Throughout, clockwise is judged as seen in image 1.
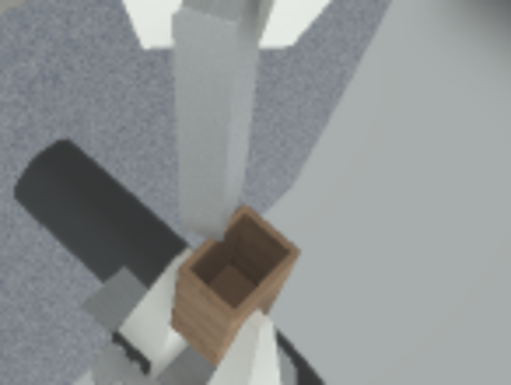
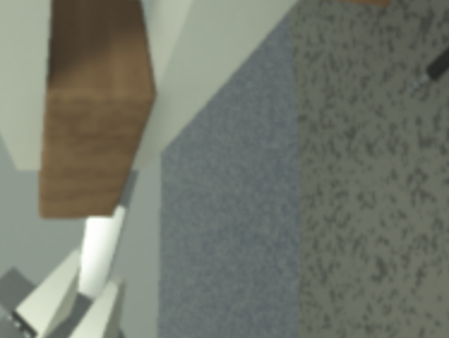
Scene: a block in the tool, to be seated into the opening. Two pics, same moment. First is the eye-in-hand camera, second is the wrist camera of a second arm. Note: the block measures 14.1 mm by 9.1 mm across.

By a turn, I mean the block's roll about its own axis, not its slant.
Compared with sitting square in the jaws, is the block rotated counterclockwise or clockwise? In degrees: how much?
clockwise, 23.8 degrees
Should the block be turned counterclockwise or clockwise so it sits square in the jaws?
counterclockwise
